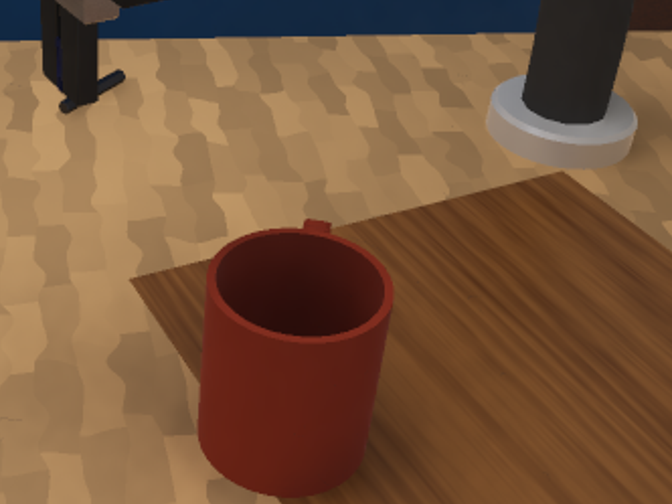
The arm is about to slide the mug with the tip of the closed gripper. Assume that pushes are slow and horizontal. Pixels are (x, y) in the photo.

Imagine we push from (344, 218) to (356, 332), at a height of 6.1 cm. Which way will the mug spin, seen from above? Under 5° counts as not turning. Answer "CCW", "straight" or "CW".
CW
